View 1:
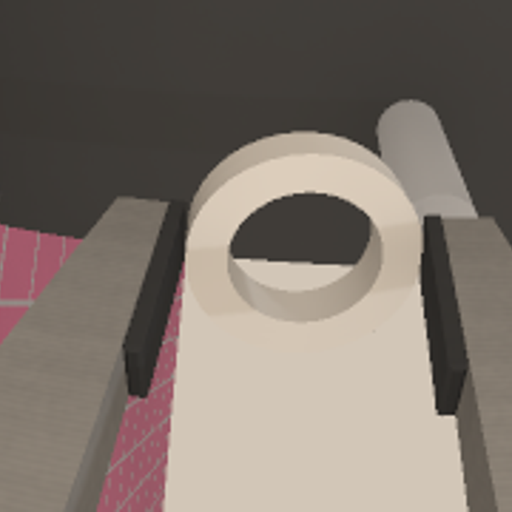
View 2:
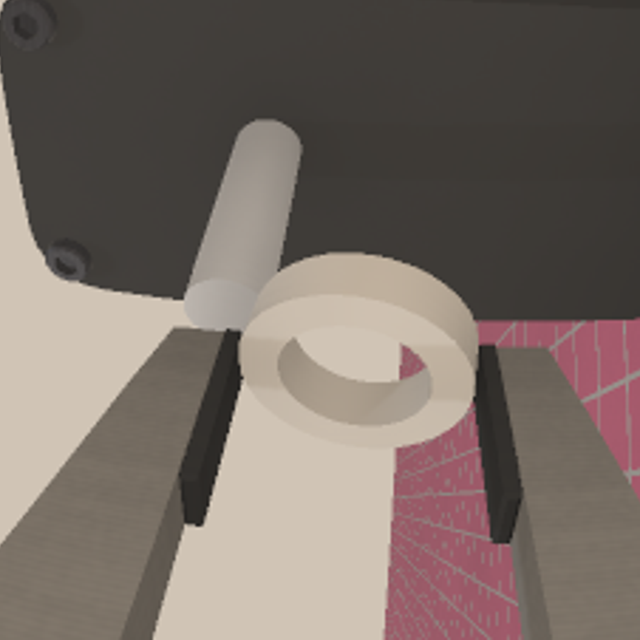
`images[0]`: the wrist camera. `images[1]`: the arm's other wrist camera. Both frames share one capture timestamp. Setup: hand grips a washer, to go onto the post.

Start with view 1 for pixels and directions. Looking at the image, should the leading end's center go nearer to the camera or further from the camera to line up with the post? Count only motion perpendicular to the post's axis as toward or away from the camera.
Further
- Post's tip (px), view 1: (437,231)
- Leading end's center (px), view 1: (299,231)
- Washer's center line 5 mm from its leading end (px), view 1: (305,258)
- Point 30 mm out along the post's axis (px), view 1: (499,455)
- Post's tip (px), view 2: (225,310)
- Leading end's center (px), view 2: (365,335)
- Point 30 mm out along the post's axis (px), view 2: (147,616)
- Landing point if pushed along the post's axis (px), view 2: (365,324)
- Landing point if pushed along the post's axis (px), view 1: (300,224)
